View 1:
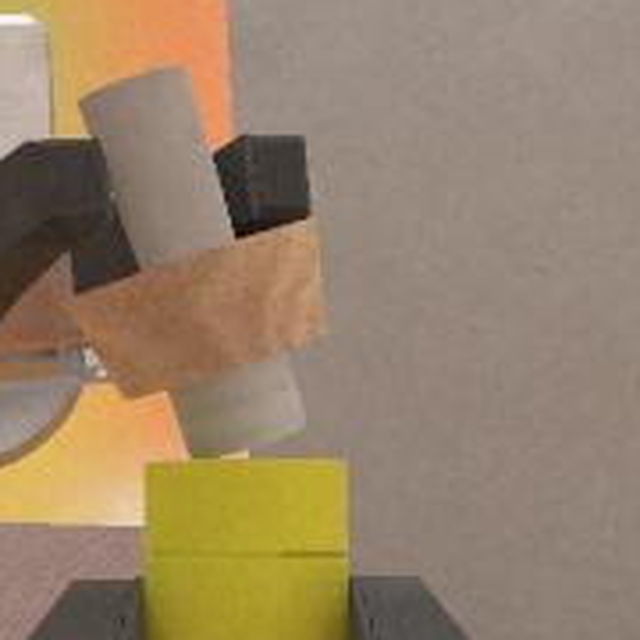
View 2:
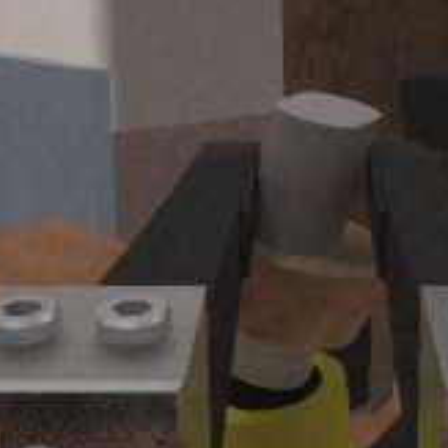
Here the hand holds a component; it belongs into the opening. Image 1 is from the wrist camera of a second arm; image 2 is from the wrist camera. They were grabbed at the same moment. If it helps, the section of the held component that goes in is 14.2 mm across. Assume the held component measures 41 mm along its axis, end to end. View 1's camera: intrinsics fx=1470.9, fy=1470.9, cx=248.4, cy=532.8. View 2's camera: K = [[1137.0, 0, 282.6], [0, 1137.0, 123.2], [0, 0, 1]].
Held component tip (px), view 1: (249, 442)
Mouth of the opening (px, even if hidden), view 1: (245, 463)
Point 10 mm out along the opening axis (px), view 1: (244, 377)
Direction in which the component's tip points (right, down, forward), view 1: [0.31, 0.94, 0.16]
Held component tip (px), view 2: (264, 367)
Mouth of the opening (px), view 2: (268, 382)
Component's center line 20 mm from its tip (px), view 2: (294, 245)
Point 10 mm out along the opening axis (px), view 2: (260, 322)
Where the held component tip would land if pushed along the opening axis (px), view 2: (265, 381)
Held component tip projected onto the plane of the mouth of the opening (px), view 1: (249, 463)
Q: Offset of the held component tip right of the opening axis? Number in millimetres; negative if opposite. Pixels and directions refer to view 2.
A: -0.3
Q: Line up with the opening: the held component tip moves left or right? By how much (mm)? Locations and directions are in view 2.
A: 0.3 mm right
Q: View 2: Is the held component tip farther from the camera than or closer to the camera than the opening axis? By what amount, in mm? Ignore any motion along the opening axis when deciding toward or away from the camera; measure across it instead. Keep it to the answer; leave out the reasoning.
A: 0.6 mm farther
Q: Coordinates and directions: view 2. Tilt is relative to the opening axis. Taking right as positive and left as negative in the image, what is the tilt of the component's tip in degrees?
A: -20°
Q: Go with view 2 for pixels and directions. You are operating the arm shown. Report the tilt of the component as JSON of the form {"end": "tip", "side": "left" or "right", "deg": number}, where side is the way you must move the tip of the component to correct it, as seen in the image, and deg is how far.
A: {"end": "tip", "side": "right", "deg": 20}
